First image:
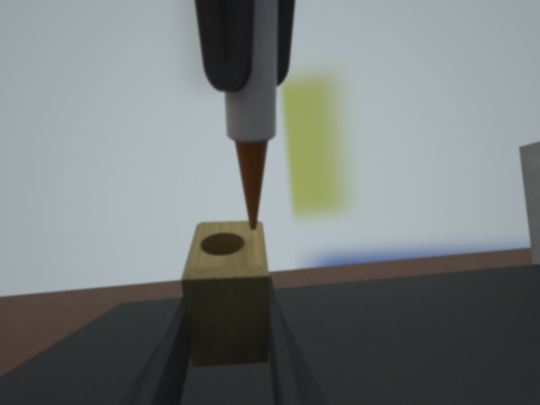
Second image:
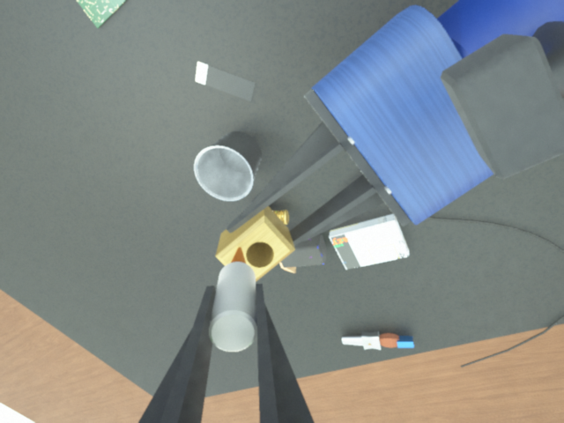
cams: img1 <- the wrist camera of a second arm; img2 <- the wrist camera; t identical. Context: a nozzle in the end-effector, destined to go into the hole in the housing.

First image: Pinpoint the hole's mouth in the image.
[222, 243]
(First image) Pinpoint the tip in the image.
[253, 228]
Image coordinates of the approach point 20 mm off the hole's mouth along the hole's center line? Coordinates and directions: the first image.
[219, 191]
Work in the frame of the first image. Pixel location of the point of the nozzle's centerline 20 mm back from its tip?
[252, 178]
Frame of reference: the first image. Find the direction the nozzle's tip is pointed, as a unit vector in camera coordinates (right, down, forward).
[0.00, 0.92, 0.40]
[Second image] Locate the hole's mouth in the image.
[260, 254]
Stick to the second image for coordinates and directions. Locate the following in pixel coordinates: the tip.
[239, 248]
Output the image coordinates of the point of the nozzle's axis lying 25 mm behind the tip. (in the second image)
[238, 268]
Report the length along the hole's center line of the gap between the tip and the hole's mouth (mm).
2.6
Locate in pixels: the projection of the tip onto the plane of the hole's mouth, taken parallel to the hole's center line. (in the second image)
[239, 247]
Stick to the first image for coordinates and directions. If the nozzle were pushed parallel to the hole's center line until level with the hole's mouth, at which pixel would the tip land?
[253, 235]
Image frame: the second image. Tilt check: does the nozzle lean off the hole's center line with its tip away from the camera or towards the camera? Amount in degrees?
0°
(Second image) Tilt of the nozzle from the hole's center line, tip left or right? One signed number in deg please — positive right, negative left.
0
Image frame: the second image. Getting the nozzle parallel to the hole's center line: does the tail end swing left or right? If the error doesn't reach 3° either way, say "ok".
ok
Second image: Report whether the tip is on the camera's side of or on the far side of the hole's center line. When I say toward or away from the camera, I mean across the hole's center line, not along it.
camera's side
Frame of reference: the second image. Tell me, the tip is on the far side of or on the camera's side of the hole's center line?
camera's side
